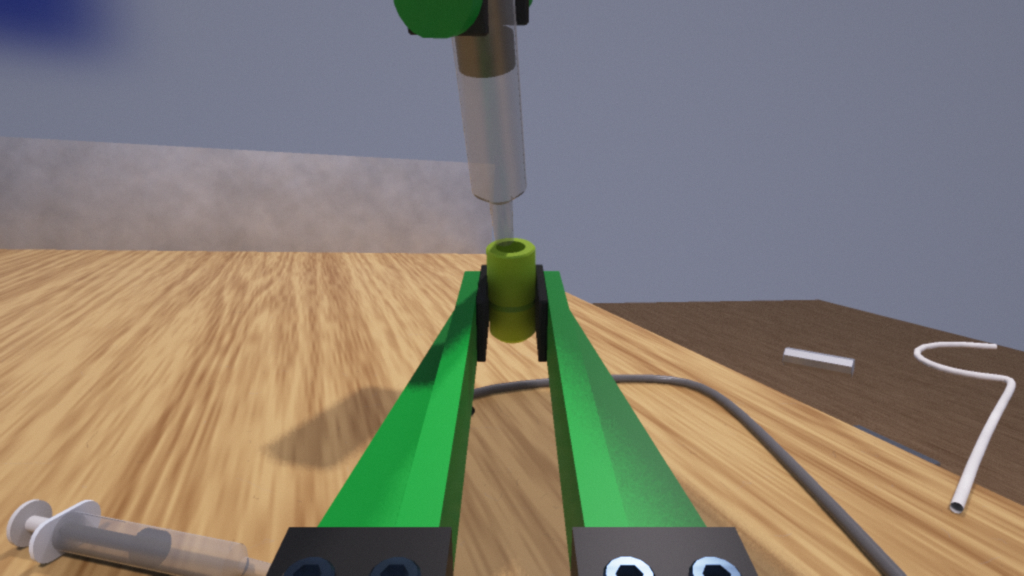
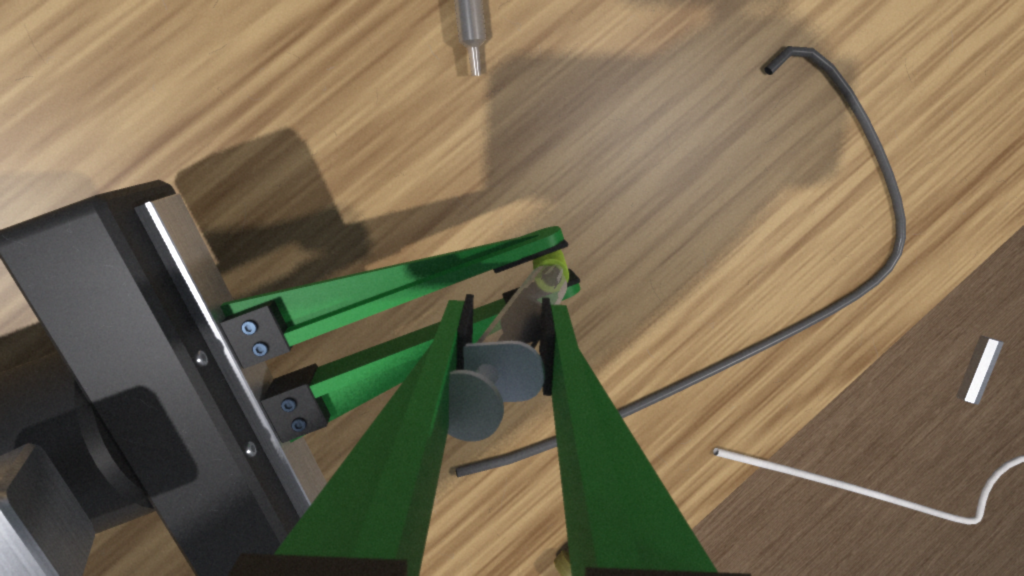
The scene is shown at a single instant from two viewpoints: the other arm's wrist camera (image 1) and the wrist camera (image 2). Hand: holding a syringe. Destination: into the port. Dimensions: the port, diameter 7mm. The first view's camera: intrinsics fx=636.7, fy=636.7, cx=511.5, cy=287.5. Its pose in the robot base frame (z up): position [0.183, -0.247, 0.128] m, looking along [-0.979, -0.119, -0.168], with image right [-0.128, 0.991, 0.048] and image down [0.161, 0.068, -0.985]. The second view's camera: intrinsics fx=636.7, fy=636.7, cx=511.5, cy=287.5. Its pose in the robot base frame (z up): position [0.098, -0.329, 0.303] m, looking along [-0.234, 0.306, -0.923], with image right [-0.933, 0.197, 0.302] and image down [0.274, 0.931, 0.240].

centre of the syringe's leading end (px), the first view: [504, 240]
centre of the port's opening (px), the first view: [510, 246]
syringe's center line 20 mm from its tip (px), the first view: [497, 167]
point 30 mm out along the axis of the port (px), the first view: [507, 117]
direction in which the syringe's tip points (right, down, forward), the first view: [0.07, 0.75, 0.66]
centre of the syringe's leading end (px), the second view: [556, 270]
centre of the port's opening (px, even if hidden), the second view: [551, 276]
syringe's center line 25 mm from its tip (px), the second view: [540, 295]
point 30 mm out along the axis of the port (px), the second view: [557, 304]
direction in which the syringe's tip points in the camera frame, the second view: [0.25, -0.31, 0.92]
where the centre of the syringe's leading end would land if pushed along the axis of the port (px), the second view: [556, 270]
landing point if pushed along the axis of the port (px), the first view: [504, 243]

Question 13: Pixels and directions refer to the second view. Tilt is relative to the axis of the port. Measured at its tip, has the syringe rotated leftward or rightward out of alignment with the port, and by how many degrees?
Rightward, 14°

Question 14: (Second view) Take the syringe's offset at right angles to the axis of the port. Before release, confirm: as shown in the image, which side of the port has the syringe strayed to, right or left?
Right

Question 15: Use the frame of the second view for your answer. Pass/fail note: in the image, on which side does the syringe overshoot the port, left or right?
Right

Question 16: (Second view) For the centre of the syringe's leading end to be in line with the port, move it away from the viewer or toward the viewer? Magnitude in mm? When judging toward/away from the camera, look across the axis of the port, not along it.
2 mm away

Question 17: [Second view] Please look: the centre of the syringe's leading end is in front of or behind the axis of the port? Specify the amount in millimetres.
2 mm in front

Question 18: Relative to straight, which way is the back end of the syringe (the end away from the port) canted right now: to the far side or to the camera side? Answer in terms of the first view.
Camera side

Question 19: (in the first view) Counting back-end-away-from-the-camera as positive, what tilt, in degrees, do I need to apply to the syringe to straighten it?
14 degrees
